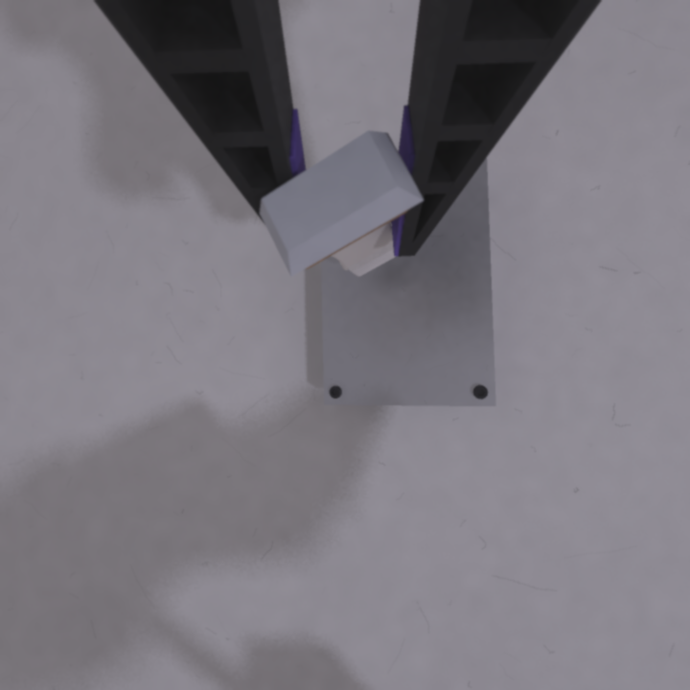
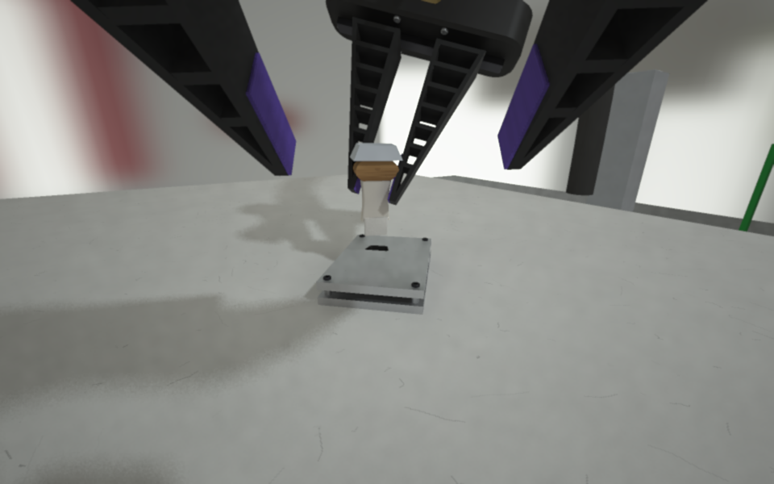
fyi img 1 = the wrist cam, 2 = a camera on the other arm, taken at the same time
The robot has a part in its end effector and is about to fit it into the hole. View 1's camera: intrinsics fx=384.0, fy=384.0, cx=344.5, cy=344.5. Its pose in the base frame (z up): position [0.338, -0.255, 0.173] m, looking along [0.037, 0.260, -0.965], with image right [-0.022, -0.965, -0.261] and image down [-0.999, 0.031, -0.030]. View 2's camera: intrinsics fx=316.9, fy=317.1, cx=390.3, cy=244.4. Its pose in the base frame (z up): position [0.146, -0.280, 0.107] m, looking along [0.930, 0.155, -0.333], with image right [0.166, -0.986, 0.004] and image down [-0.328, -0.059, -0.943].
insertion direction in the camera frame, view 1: [0.26, 0.03, 0.96]
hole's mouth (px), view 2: (377, 247)
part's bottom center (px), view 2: (374, 232)
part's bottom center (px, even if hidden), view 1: (372, 253)
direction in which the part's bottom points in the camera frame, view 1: [0.21, -0.05, 0.98]
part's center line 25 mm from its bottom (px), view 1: (361, 238)
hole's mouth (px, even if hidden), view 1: (379, 238)
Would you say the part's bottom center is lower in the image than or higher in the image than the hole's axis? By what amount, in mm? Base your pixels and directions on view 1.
lower, 10.6 mm
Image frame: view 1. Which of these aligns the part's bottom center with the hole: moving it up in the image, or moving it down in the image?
up
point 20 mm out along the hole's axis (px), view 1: (370, 221)
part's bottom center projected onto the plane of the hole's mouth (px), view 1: (380, 263)
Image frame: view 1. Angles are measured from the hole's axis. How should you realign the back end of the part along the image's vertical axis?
Tilt it up
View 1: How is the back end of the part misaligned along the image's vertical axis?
Tilted down
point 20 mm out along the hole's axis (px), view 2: (377, 224)
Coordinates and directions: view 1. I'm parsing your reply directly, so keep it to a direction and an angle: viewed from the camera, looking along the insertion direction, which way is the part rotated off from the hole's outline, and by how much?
counterclockwise 25°
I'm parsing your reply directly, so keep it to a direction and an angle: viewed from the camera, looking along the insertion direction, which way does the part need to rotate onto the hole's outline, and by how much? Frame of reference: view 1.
clockwise 25°
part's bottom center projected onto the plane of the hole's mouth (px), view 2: (375, 252)
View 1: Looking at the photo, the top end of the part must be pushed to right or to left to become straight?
left
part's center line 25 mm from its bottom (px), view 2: (375, 201)
